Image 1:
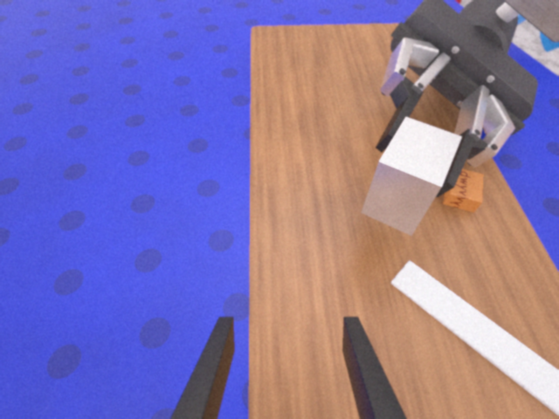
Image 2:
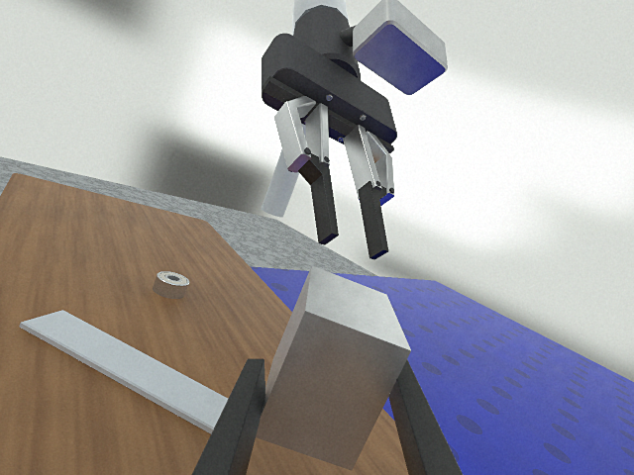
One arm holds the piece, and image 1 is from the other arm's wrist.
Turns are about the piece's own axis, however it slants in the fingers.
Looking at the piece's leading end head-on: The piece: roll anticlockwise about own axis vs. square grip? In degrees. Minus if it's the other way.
22
